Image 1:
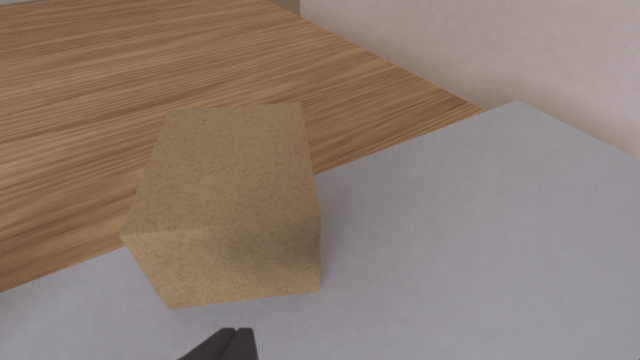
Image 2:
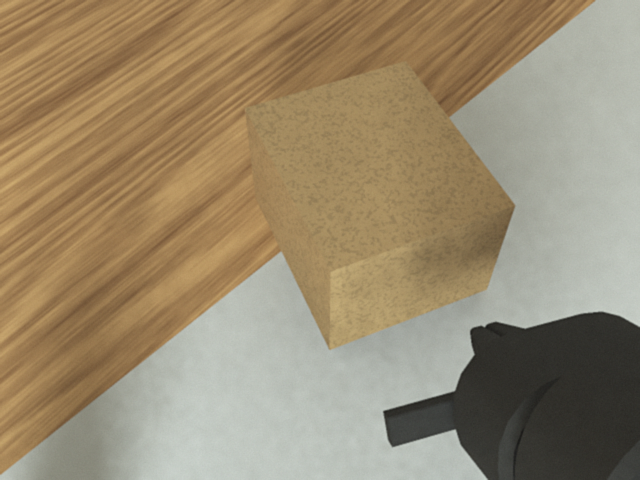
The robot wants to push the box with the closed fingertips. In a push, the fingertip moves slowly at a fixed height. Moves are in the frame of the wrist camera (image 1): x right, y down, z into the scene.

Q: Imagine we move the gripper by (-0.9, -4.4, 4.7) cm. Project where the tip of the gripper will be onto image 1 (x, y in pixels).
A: (242, 214)

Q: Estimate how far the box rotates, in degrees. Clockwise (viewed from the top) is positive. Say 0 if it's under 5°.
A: 0
